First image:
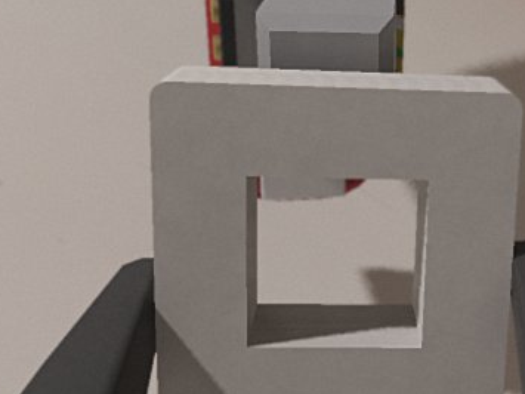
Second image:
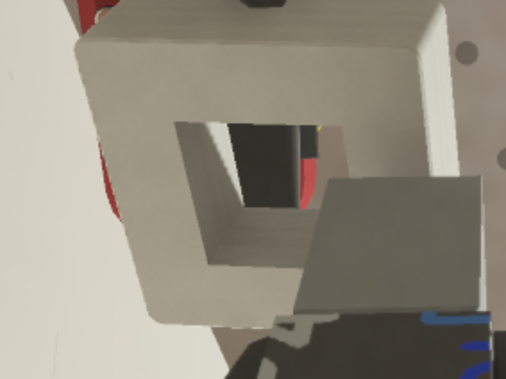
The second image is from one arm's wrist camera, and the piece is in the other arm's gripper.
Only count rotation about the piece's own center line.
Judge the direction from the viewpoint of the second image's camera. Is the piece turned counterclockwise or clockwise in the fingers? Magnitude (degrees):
Counterclockwise, 5°

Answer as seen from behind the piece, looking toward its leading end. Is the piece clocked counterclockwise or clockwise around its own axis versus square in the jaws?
Clockwise
